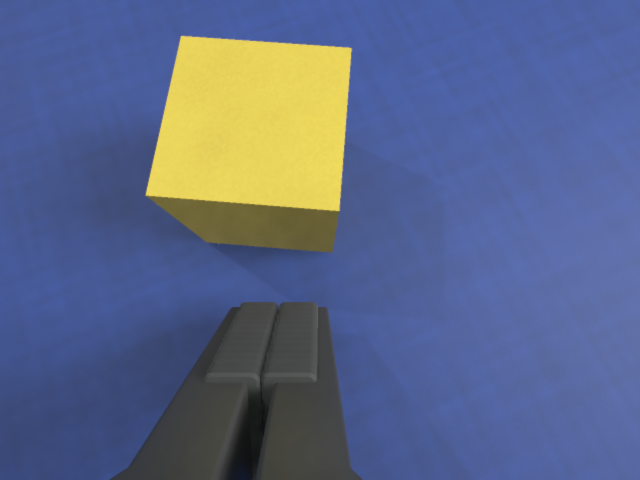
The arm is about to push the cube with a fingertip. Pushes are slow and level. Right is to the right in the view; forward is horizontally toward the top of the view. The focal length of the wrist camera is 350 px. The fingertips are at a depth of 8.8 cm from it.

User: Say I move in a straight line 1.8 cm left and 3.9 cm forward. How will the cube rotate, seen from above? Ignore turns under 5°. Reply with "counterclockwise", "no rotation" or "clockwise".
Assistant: clockwise
